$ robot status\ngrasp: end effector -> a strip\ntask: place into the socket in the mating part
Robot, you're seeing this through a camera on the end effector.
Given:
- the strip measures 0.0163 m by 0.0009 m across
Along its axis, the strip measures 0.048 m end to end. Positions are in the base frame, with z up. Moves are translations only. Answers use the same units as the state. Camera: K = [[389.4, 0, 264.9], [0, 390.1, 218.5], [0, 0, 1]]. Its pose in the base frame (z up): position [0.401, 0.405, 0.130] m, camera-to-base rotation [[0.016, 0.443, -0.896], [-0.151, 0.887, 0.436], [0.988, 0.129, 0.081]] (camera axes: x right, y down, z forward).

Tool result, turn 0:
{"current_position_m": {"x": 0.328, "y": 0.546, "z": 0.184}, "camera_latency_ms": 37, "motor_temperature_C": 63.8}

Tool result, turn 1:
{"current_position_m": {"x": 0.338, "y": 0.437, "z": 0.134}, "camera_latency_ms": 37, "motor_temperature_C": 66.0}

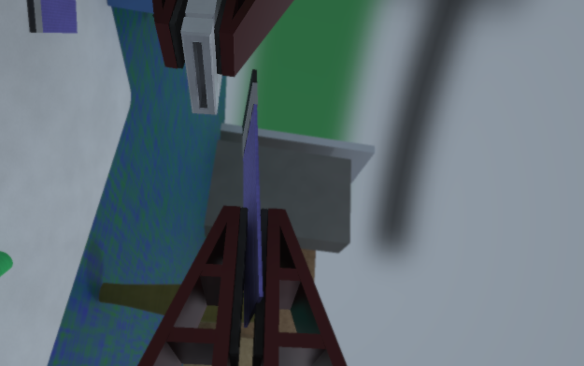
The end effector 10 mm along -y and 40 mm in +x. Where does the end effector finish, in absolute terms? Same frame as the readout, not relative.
{"x": 0.378, "y": 0.427, "z": 0.134}
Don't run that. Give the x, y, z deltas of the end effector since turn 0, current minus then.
{"x": 0.010, "y": -0.109, "z": -0.050}
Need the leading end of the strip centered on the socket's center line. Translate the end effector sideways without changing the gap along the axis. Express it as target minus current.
{"x": 0.002, "y": -0.002, "z": -0.011}
